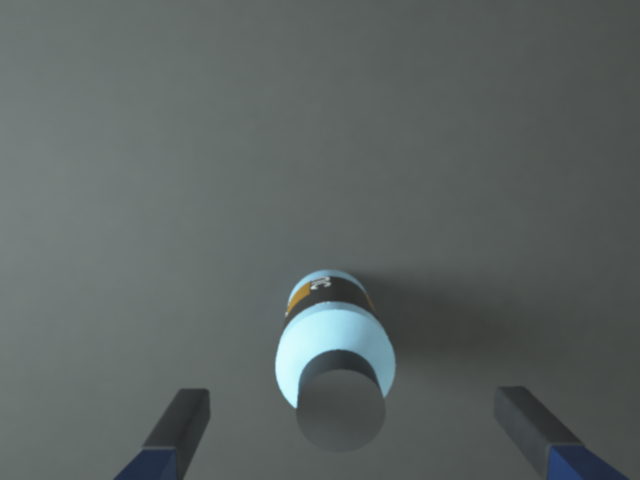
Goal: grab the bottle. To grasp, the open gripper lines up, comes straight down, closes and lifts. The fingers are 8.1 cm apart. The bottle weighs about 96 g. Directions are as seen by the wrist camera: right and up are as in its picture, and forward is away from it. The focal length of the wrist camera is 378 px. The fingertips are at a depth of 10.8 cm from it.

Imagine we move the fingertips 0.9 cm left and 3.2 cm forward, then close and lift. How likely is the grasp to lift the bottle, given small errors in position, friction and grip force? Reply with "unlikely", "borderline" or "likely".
likely
